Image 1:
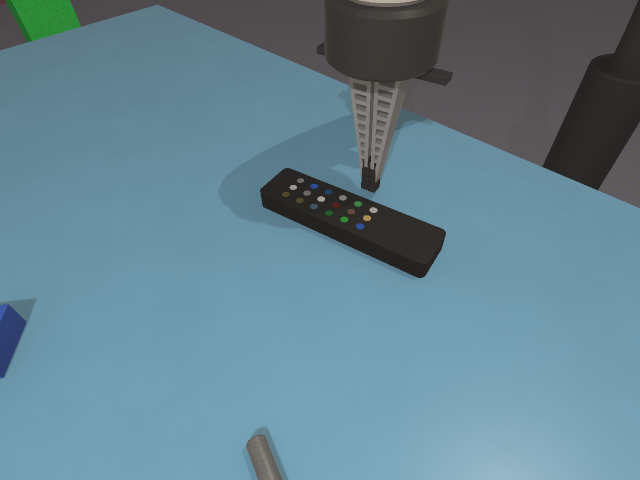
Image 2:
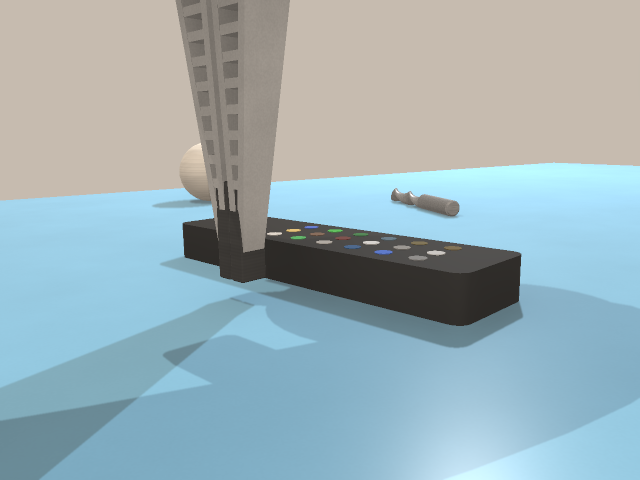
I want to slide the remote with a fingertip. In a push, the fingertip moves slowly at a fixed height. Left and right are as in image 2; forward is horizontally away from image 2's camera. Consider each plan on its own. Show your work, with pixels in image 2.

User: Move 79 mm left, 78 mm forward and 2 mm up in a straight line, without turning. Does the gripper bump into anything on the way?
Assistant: Path of the gripper's tip: (242, 277) to (111, 239)
Height above the table: 8 mm to 10 mm
Nothing is in the way.
Answer: No.

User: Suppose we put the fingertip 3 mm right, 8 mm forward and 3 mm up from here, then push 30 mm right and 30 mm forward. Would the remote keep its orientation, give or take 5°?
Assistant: Center of mass: (323, 254)
Path: (253, 264) to (325, 248)
The line of the push goes through the center of mass.
That leaves almost no lever to turn it.
Answer: Yes.

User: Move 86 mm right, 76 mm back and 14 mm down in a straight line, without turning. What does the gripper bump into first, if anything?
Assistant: Path of the gripper's tip: (242, 277) to (526, 394)
Height above the table: 8 mm to -6 mm
After 69 mm, a finger hits the table at (358, 335).
Answer: The table

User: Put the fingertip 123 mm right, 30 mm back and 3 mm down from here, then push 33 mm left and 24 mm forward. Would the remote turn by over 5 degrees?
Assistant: Center of mass: (323, 254)
Path: (590, 303) to (475, 286)
The line of the push goes through the center of mass.
That leaves almost no lever to turn it.
Answer: No.

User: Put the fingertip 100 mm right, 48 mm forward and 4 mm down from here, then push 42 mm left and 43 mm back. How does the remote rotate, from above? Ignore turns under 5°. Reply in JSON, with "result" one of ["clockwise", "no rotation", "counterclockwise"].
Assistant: Center of mass: (323, 254)
Path: (464, 256) to (386, 281)
Looking along the push, its line passes 41 mm left of the center of mass.
Pushing on the left turns it clockwise.
Answer: {"result": "clockwise"}

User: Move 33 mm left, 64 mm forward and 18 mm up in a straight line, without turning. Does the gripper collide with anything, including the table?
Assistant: Path of the gripper's tip: (242, 277) to (191, 212)
Height above the table: 8 mm to 26 mm
Nothing is in the way.
Answer: No.

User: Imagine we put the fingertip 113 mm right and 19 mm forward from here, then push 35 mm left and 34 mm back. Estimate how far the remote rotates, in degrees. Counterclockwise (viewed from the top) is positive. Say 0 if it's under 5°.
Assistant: Center of mass: (323, 254)
Path: (512, 262) to (447, 285)
Looking along the push, its line passes 69 mm left of the center of mass.
Pushing on the left turns it clockwise.
Answer: -18

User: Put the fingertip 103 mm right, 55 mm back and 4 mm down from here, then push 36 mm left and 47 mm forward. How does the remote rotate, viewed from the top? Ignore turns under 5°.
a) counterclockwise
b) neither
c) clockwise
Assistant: Center of mass: (323, 254)
Path: (561, 331) to (415, 291)
The line of the push goes through the center of mass.
That leaves almost no lever to turn it.
Answer: b
